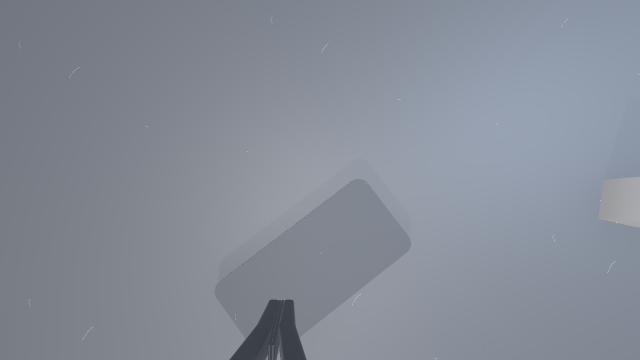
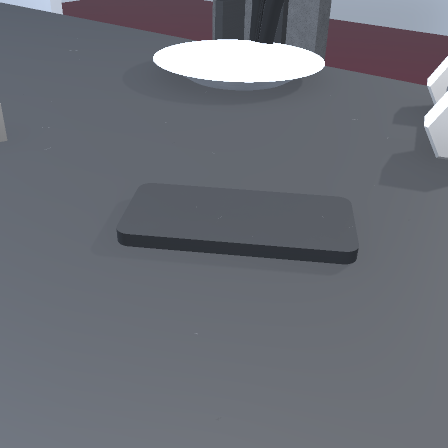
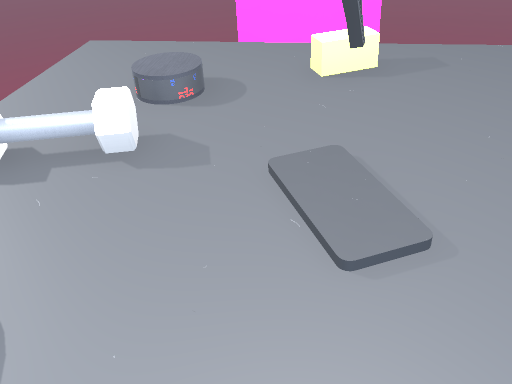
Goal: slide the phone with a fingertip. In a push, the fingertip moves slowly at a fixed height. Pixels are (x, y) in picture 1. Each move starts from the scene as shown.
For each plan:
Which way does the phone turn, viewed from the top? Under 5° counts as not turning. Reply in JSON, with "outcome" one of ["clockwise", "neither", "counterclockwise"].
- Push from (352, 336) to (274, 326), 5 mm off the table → {"outcome": "clockwise"}
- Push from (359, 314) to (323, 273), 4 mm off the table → {"outcome": "neither"}
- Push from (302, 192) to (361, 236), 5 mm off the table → {"outcome": "clockwise"}
